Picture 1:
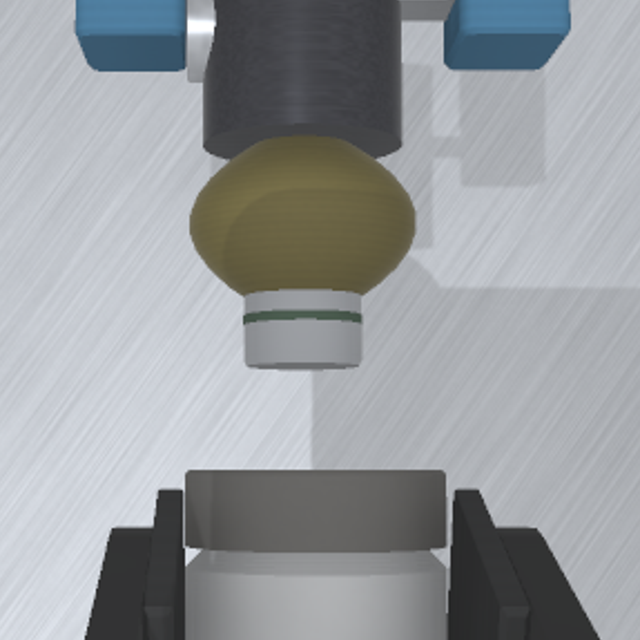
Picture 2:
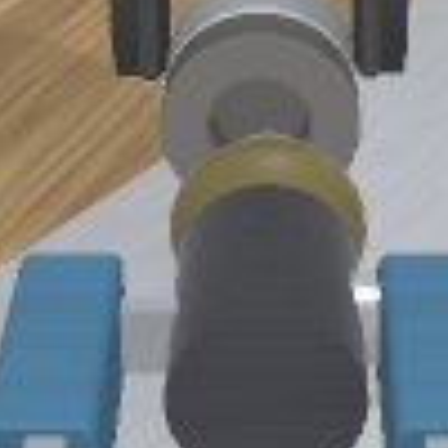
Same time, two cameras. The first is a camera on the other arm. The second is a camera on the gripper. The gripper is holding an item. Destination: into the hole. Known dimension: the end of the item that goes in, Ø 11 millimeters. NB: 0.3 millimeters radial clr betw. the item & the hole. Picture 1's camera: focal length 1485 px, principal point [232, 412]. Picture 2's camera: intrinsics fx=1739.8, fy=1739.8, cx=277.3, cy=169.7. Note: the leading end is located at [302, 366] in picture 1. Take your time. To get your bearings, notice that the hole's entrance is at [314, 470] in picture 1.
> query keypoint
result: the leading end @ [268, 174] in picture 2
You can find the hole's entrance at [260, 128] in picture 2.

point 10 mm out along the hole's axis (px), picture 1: [314, 360]
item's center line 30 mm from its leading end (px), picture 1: [302, 44]
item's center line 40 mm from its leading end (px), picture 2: [266, 368]
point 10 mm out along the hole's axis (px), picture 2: [259, 166]
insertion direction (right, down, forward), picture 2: [0.00, -0.45, 0.89]
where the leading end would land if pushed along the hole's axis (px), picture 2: [269, 137]
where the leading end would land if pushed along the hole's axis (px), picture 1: [303, 470]
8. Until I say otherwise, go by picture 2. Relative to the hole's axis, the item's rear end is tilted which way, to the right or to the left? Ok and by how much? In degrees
0°
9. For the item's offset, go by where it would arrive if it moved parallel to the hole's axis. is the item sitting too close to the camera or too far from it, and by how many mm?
too far from the camera, 1 mm
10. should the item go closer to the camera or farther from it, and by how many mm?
closer to the camera, 1 mm
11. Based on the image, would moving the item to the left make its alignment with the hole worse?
No
